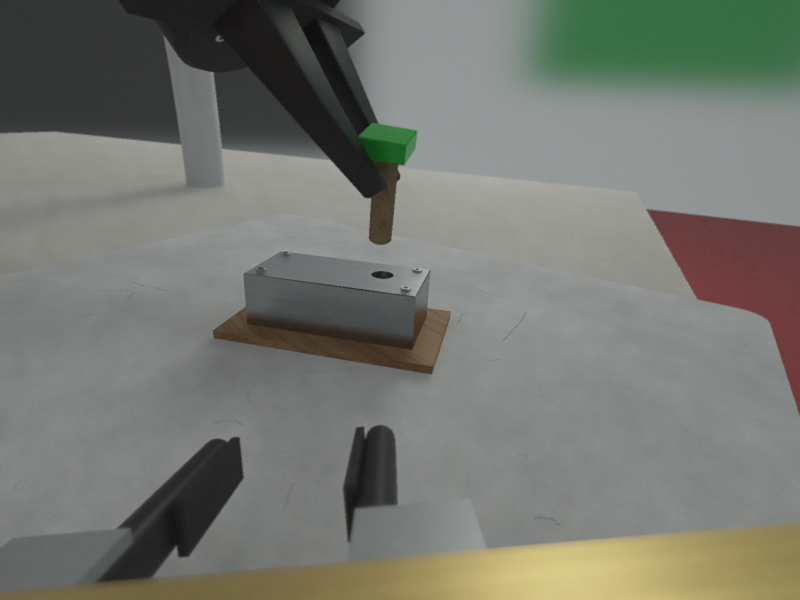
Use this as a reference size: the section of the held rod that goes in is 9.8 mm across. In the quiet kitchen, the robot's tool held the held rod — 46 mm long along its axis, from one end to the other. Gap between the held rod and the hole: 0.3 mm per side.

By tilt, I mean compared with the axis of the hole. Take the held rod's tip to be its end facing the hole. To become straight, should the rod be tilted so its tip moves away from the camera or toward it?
It should be tilted so its tip moves toward the camera.

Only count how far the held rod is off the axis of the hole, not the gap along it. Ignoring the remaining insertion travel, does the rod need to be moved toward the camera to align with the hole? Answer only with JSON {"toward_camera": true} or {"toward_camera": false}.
{"toward_camera": false}

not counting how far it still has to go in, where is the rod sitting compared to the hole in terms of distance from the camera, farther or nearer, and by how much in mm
nearer, 5.2 mm

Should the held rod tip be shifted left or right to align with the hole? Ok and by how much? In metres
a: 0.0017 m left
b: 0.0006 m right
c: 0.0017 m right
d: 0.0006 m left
c

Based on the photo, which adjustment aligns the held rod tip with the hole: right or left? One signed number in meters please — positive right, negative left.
0.0017

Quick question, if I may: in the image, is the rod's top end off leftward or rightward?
It is off 2° rightward.
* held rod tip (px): [379, 239]
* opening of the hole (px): [382, 274]
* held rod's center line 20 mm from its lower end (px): [383, 196]
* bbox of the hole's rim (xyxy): [371, 271, 393, 278]
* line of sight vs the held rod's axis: 60 degrees
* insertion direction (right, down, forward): [-0.05, 0.92, 0.39]
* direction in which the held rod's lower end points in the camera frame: [-0.09, 0.79, 0.61]
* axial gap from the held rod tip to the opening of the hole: 0.0179 m
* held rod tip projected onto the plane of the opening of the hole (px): [378, 278]
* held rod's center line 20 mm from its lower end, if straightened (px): [381, 192]
